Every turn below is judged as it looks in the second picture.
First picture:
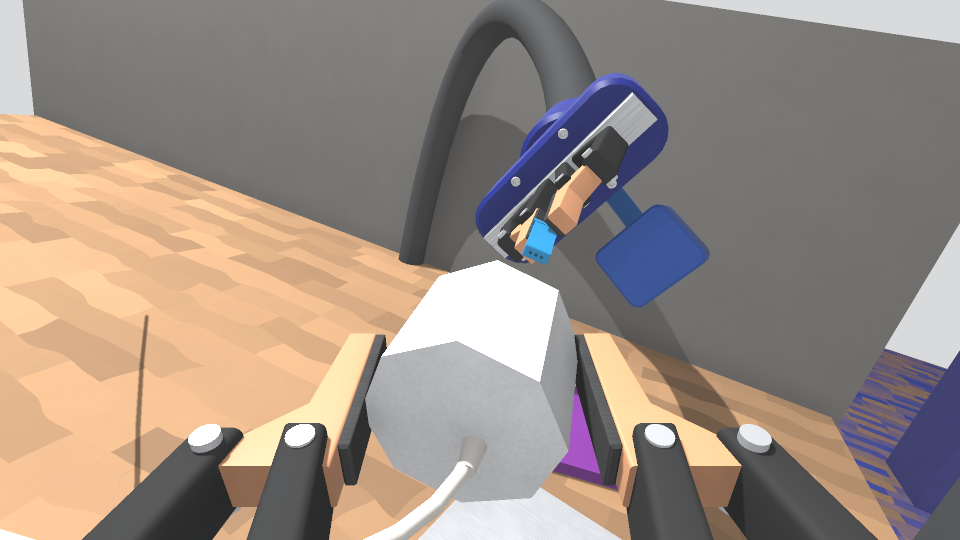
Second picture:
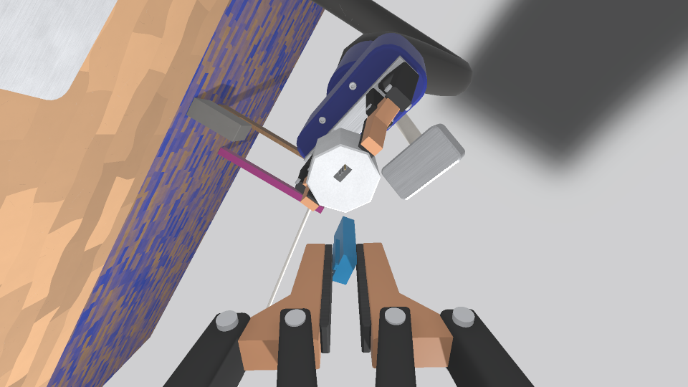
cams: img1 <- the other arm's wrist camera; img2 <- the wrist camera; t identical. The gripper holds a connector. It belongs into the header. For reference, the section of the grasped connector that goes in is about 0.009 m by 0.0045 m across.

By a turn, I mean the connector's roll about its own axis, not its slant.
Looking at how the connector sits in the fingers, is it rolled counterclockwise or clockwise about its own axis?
clockwise

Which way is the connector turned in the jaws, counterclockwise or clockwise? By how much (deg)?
22° clockwise
